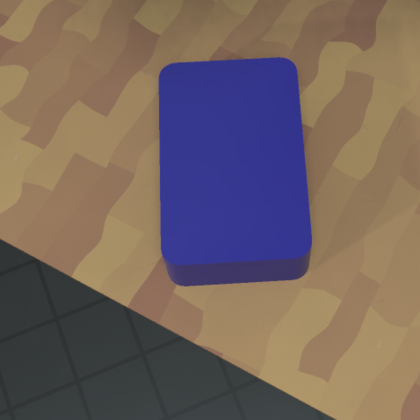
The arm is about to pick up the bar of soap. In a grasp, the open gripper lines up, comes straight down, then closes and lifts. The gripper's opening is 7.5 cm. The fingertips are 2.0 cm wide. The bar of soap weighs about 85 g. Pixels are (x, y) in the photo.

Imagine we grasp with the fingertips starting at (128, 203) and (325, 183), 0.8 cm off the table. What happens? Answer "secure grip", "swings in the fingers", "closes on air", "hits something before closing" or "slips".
secure grip
